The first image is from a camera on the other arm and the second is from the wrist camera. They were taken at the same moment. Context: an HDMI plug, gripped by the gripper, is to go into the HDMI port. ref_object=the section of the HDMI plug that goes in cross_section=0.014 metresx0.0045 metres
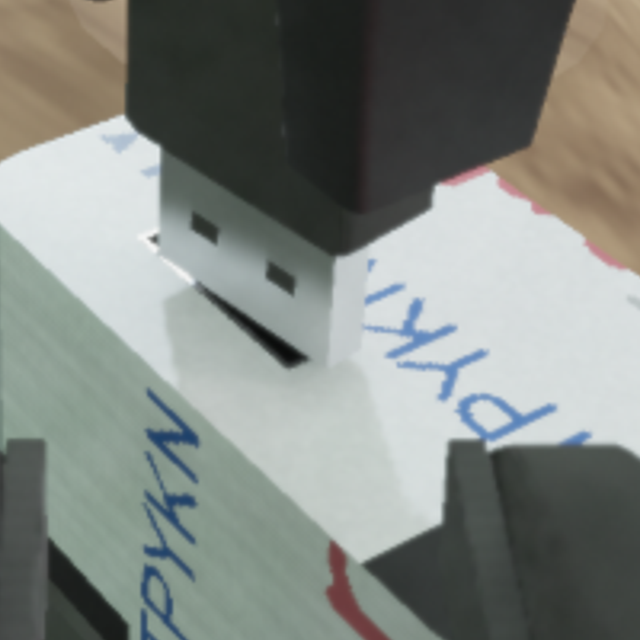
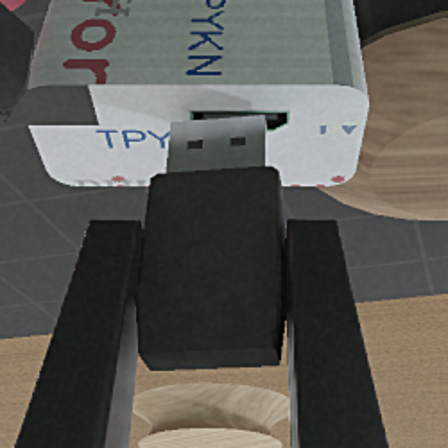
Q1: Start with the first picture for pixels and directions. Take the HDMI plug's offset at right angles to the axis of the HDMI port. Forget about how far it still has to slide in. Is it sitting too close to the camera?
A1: Yes
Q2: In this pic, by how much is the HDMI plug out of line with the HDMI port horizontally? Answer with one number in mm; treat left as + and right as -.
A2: -1.2 mm
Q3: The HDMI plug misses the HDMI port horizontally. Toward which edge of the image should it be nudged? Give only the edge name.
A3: left
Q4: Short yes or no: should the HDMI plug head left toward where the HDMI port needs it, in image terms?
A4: Yes
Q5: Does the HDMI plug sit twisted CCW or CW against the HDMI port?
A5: It sits twisted 7° CCW.
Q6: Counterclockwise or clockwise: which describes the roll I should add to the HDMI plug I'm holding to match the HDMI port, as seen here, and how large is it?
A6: Clockwise, 7°.
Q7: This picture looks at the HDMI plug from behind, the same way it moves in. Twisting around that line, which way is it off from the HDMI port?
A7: Counterclockwise.
